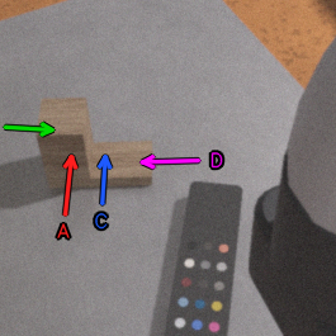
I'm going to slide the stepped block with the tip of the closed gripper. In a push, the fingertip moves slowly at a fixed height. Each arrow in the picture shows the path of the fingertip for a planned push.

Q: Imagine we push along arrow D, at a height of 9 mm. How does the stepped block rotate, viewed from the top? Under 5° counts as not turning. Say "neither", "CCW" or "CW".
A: neither
